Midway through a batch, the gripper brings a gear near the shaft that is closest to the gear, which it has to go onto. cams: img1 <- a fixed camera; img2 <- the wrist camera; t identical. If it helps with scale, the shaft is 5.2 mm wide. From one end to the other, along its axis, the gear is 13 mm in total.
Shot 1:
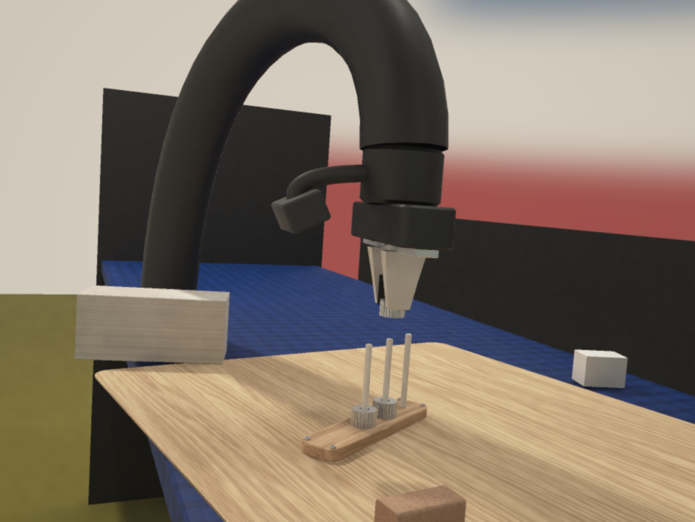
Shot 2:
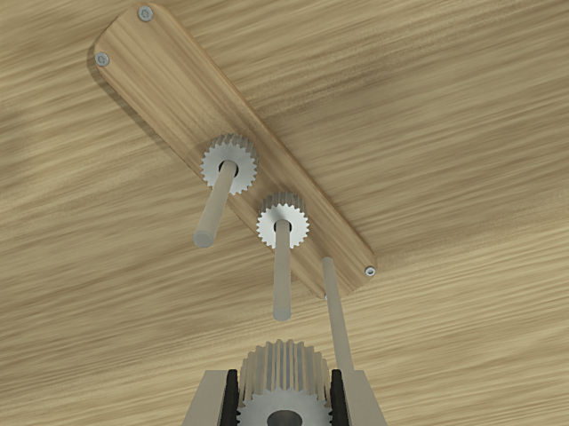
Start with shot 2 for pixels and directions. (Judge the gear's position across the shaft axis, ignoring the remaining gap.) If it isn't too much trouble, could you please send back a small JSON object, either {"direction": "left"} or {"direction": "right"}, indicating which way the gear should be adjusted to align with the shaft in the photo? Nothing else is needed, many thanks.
{"direction": "left"}

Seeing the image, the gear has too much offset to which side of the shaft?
The right

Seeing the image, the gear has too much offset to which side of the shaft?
The right

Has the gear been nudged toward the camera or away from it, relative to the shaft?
Away from it
